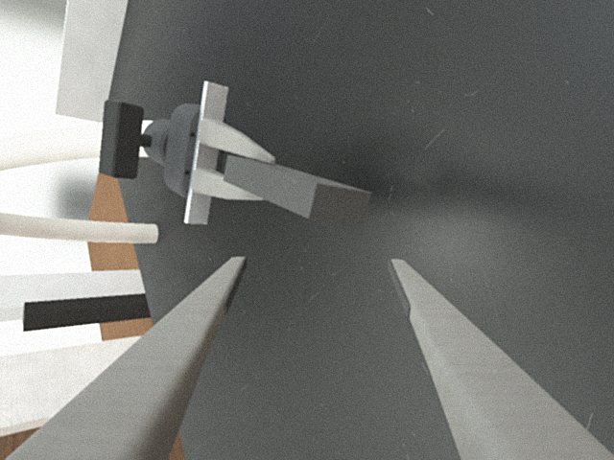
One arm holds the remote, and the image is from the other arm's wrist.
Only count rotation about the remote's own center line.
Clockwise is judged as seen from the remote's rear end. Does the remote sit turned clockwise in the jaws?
No
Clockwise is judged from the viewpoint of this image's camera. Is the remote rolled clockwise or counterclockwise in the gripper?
Clockwise
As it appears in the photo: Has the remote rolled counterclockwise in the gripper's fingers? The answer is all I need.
No
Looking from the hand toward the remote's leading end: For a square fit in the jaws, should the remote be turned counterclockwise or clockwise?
Clockwise
